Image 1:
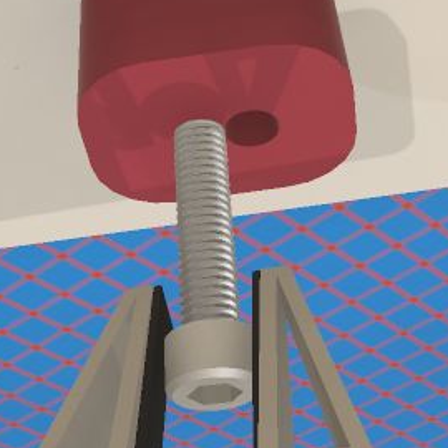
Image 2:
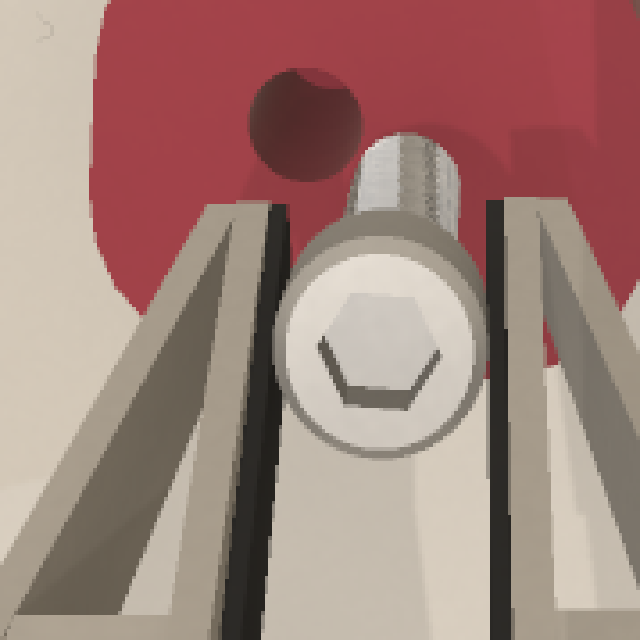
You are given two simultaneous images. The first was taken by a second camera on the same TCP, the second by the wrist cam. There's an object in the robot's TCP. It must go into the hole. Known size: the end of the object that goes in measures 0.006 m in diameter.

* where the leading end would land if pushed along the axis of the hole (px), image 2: [408, 176]
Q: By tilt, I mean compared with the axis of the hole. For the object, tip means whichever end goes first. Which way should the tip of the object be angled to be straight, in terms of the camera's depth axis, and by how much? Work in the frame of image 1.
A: Away from the camera, 6°
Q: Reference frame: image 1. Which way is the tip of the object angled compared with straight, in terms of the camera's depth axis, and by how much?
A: Toward the camera, 6°
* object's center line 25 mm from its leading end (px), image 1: [212, 356]
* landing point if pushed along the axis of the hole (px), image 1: [198, 121]
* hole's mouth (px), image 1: [251, 128]
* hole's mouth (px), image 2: [305, 124]
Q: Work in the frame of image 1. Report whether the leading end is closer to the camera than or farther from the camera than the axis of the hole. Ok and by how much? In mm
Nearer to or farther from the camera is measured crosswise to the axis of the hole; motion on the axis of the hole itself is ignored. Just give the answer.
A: closer, 2.2 mm
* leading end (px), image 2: [406, 186]
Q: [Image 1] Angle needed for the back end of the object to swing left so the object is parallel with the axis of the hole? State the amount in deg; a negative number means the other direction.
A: -1
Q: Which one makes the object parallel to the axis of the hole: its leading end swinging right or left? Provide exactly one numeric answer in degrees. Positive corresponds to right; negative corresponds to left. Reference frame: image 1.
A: -1
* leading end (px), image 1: [199, 132]
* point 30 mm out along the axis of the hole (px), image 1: [282, 383]
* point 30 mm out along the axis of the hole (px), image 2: [229, 355]
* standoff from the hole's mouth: 1.5 mm
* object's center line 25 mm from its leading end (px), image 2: [383, 326]
